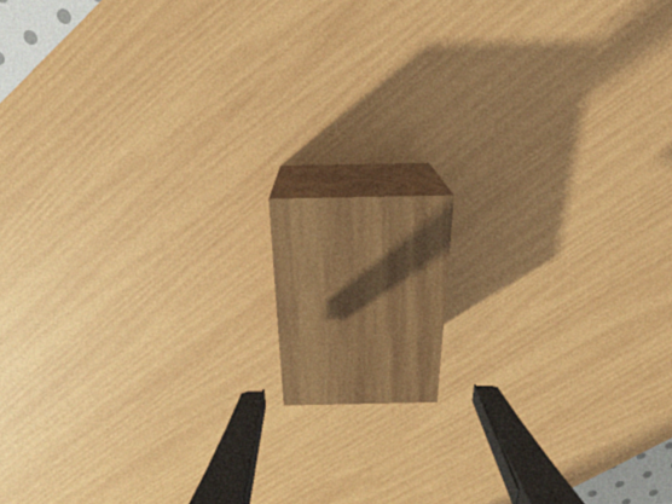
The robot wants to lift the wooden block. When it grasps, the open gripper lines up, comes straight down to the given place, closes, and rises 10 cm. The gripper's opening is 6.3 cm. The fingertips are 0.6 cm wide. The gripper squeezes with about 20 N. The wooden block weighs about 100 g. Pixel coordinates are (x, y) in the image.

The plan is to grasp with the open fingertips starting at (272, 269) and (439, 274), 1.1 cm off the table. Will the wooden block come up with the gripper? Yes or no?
Yes
